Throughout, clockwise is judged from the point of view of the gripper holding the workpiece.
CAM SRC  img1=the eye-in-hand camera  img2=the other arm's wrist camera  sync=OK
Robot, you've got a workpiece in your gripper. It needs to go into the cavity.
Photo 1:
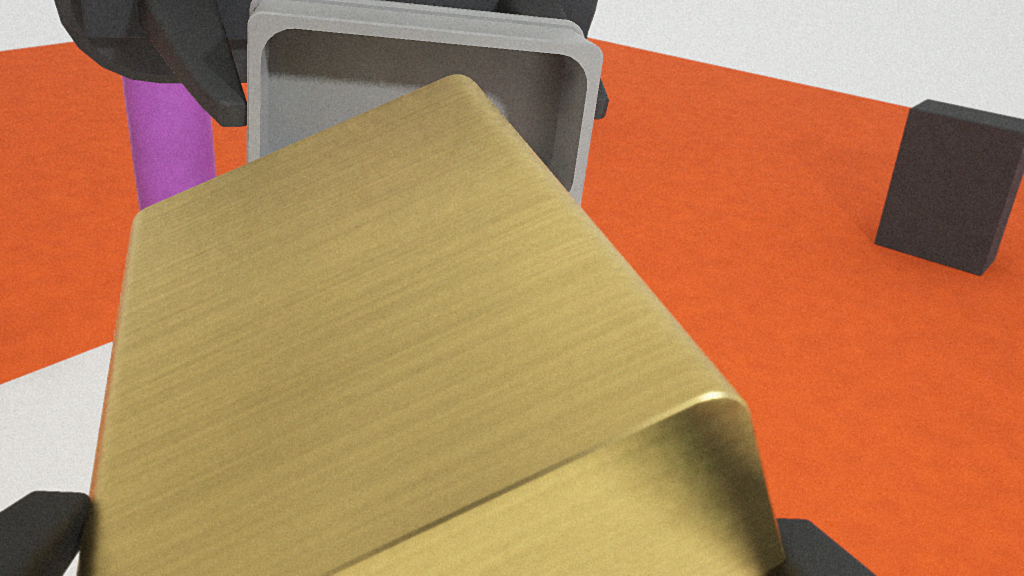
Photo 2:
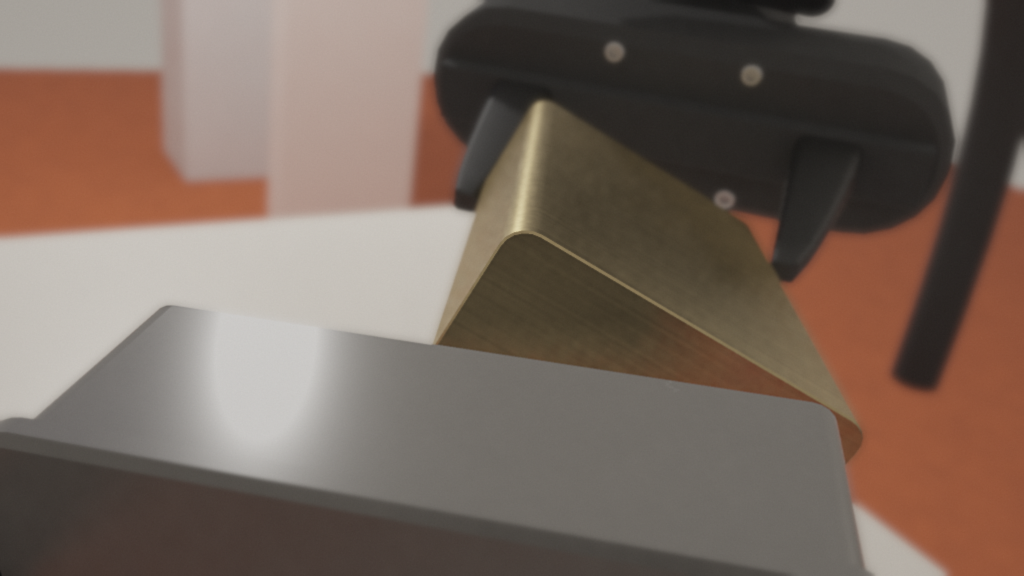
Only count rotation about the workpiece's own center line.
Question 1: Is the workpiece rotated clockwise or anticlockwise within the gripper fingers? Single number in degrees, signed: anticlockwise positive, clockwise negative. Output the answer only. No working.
24
